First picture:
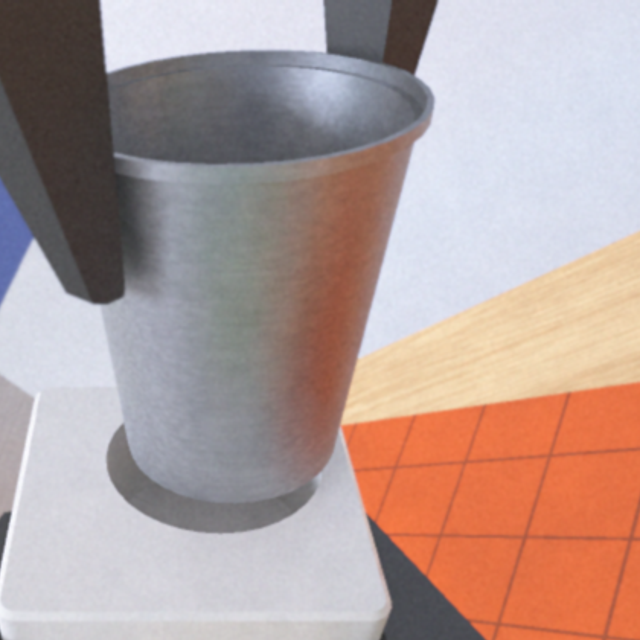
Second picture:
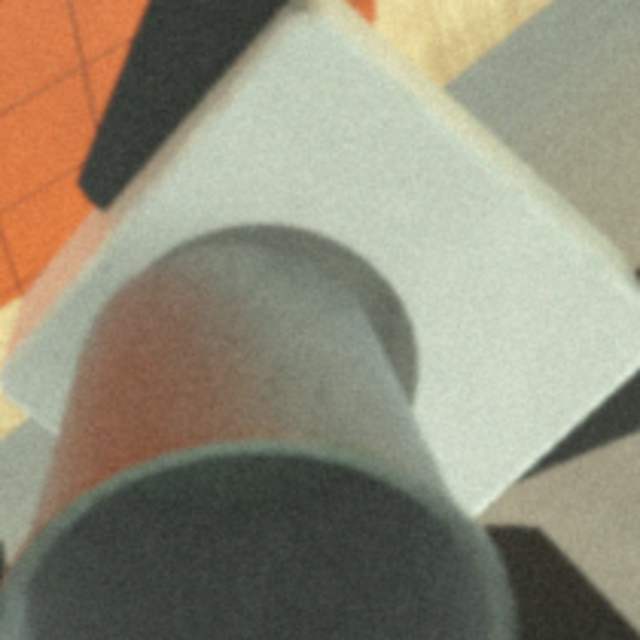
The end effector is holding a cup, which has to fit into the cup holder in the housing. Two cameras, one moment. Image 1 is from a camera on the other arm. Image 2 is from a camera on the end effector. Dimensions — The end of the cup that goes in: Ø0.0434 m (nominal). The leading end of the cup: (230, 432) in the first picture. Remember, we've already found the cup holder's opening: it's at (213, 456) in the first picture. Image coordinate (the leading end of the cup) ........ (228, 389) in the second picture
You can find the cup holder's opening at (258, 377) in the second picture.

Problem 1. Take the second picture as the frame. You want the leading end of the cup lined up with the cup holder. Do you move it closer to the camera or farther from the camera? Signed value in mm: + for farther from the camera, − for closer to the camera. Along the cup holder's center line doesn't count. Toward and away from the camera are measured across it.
0.4
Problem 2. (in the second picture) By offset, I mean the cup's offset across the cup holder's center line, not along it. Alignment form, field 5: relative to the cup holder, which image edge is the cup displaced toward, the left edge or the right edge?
Left edge
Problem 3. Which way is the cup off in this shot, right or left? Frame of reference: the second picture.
It's off to the left.
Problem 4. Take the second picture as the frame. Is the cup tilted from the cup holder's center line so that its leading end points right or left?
Left
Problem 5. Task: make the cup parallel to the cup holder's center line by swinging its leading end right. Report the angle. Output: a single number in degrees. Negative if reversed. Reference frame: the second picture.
2
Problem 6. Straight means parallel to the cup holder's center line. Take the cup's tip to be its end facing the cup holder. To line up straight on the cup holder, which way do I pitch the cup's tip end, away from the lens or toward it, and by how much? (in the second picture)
Away from the lens, 2°
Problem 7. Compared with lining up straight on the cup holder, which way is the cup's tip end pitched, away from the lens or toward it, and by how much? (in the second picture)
Toward the lens, 2°
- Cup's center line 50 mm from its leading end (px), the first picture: (236, 185)
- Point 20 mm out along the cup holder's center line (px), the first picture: (219, 376)
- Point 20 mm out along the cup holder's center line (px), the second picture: (260, 443)
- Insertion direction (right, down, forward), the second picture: [0.03, -0.54, 0.84]
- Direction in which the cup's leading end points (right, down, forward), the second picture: [-0.01, -0.57, 0.82]
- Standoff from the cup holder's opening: 4.4 mm
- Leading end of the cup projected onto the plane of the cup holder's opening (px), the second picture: (228, 375)
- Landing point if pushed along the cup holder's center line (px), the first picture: (229, 448)
